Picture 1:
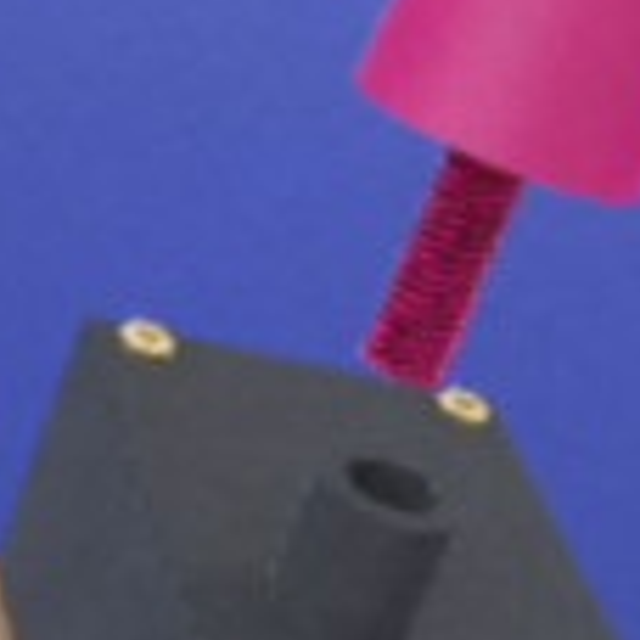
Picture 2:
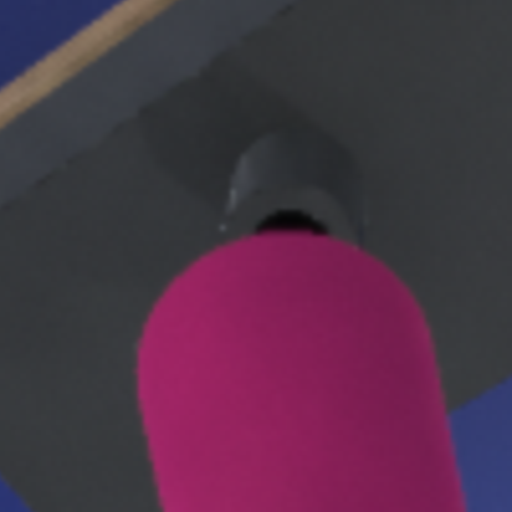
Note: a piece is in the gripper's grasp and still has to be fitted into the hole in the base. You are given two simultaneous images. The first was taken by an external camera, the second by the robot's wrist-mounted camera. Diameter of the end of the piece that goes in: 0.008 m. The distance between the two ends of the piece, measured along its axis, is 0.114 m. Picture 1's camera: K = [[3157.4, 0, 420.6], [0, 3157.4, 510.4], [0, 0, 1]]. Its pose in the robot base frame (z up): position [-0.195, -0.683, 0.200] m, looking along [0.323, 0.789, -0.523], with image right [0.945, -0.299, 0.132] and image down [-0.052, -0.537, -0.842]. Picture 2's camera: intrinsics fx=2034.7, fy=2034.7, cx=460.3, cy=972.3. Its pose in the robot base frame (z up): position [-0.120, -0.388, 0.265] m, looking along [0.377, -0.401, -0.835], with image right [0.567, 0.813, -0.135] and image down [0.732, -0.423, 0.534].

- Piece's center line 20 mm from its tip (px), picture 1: (485, 164)
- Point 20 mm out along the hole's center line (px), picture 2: (278, 344)
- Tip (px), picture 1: (398, 369)
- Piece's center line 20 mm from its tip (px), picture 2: (284, 364)
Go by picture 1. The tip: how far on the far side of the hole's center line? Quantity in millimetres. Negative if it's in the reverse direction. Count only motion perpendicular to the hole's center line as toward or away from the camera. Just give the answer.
-1
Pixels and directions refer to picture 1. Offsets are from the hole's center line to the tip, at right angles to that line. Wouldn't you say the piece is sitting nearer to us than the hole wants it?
Yes
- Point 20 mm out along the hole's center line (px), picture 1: (472, 295)
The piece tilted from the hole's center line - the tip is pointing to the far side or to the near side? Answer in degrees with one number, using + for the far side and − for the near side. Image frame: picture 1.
-9
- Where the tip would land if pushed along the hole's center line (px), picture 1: (353, 474)
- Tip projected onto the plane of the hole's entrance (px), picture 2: (273, 220)
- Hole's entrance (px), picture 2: (291, 252)
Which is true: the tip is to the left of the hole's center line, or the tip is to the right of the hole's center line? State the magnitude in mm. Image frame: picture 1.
4 mm left
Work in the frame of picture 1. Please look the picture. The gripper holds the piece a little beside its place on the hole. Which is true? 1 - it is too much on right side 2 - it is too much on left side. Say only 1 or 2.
2
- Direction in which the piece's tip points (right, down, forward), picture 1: [-0.38, 0.88, 0.29]
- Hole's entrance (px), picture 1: (392, 484)
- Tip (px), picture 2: (265, 270)
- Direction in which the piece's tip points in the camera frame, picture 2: [-0.16, -0.68, 0.72]
